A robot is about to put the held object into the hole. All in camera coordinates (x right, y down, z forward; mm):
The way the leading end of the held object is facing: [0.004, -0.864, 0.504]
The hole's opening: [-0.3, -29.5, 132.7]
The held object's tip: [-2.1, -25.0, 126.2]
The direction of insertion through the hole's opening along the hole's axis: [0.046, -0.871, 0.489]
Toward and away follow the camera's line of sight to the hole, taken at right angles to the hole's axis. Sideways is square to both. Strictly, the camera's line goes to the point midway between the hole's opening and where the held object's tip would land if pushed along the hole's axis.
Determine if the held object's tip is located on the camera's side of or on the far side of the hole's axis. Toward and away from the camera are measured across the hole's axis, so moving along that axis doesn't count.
Camera's side
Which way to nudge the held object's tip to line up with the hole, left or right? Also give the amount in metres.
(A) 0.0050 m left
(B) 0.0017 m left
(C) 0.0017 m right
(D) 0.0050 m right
C
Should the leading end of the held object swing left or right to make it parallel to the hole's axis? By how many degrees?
Right, 2.3°
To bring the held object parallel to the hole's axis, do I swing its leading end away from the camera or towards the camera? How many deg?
Towards, 1.1°
